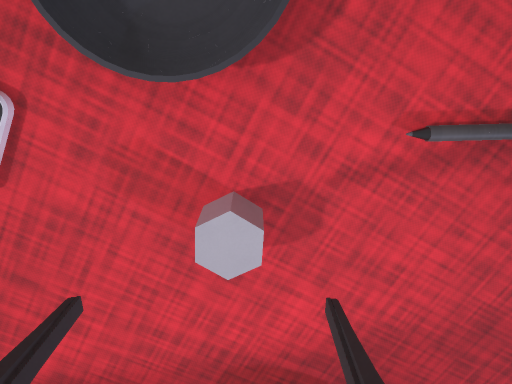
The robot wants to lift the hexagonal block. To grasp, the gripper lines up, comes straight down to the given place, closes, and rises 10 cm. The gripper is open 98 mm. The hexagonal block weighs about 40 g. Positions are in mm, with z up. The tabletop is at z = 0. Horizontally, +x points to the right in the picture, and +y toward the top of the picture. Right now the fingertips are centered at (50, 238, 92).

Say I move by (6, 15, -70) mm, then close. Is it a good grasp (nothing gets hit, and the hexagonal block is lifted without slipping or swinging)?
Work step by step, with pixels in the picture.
Open fingertips: (147, 204) and (312, 206)
Their height above the table: 22 mm
Way in: clear.
The fingers overlap it by 12 mm from their tips.
They only catch its edge, so the first finger pushes it aside.
Answer: No.

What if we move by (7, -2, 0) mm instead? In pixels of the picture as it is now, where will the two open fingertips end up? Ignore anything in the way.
(101, 307) and (342, 308)

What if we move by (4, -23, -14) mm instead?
(114, 324) and (324, 325)

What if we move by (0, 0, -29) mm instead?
(112, 264) and (313, 265)

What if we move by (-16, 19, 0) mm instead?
(32, 262) and (288, 264)

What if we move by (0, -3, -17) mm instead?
(103, 283) and (316, 284)
